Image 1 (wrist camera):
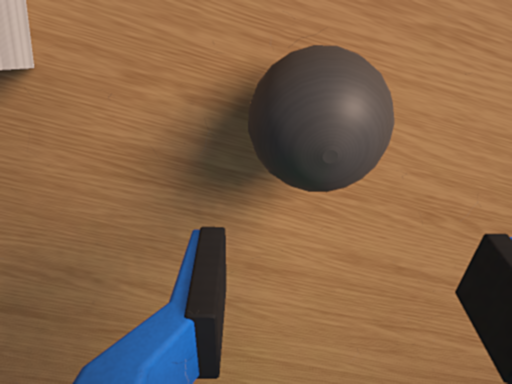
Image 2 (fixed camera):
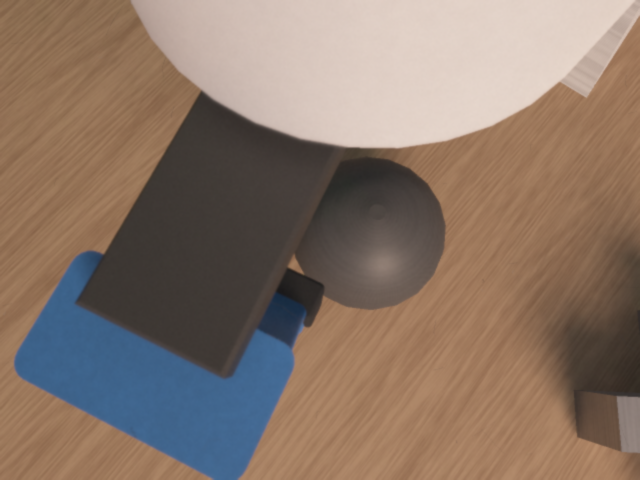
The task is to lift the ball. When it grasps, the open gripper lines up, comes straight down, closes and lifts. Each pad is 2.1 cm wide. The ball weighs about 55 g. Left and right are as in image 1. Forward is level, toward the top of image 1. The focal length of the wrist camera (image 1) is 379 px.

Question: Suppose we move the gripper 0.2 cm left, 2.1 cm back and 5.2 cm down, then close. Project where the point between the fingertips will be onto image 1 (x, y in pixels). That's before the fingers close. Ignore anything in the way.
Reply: [312, 208]

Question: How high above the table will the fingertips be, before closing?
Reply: 3.8 cm

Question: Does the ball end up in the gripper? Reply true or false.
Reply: false

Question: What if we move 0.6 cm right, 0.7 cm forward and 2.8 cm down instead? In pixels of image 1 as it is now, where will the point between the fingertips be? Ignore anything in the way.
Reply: [350, 184]

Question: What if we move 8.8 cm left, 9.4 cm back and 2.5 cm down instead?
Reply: [126, 362]

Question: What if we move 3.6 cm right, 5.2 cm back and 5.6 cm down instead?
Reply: [383, 253]

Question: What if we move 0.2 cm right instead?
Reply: [353, 261]
